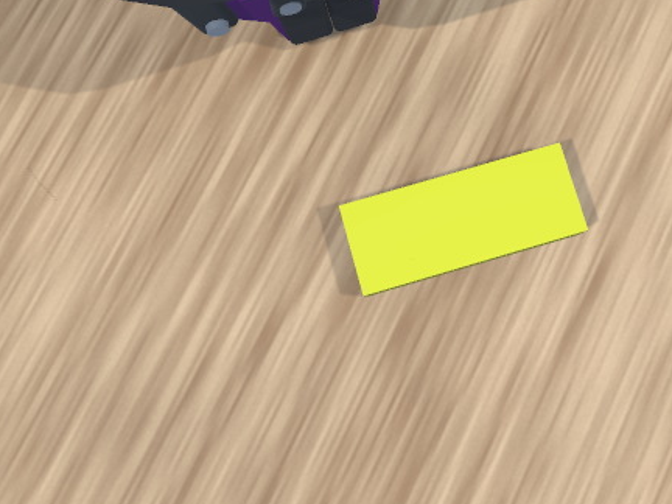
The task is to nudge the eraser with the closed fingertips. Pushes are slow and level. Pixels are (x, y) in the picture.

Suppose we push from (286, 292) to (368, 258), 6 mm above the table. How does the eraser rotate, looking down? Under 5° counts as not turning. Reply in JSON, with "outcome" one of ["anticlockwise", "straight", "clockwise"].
{"outcome": "straight"}
